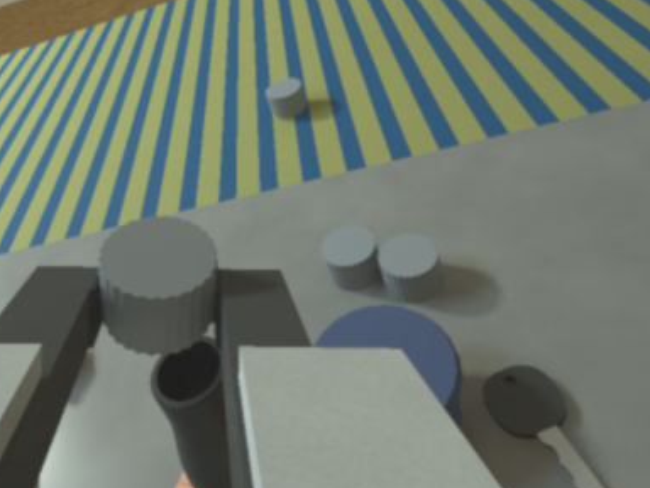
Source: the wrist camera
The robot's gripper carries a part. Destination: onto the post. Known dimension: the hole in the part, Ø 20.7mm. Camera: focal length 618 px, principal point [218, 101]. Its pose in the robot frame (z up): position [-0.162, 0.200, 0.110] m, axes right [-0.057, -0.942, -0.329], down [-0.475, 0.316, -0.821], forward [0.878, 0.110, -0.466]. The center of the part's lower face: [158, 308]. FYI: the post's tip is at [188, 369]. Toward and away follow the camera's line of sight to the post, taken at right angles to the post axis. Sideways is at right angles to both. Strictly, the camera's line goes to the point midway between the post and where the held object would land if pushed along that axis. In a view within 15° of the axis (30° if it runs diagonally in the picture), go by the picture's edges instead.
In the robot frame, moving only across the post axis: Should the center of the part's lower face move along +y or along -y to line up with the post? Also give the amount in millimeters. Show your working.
Move right ≈ -1.0 mm, along [0.39, -0.92, 0.00]
Move to the far side ≈ -5.7 mm, along [0.92, 0.39, 0.00]
y: -1.0 × -0.92 + -5.7 × 0.39 = -1.3 mm
Answer: 1.3 mm -y
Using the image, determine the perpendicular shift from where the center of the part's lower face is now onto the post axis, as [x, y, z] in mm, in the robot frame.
[-5.6, -1.3, 0.0]
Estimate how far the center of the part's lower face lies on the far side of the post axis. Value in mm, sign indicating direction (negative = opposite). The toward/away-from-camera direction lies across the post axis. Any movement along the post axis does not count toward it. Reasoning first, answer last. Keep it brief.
Leading end at [158, 308], post at [188, 369]
Gap along the axis ≈ 14.9 mm
Pushed straight on, it lands at [182, 350]
Its miss has a component of 18.8 px to the far side
Scale that way ≈ 3.3 px/mm
Offset = 18.8 / 3.3 = 5.7 mm
Answer: 5.7
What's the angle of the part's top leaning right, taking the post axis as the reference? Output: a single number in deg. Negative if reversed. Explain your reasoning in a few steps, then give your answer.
Leading end at [158, 308]
10 mm back along its center line: [158, 276]
If it were straight, that would be at [141, 278]
The difference has a component of 15.8 px right
At about 4.72 px/mm, that's 15.8 / 4.72 = 3.3 mm
Its top leans asin(3.3 / 10) = 19° that way, so its leading end points left
Answer: 19
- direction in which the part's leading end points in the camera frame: [-0.04, 0.87, 0.48]
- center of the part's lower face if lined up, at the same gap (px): [164, 327]
